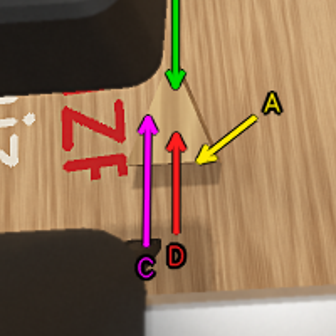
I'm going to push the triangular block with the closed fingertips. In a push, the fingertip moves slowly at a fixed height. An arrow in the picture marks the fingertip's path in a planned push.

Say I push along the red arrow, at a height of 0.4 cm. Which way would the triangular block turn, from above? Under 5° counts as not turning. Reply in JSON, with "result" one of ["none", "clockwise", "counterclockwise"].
{"result": "none"}
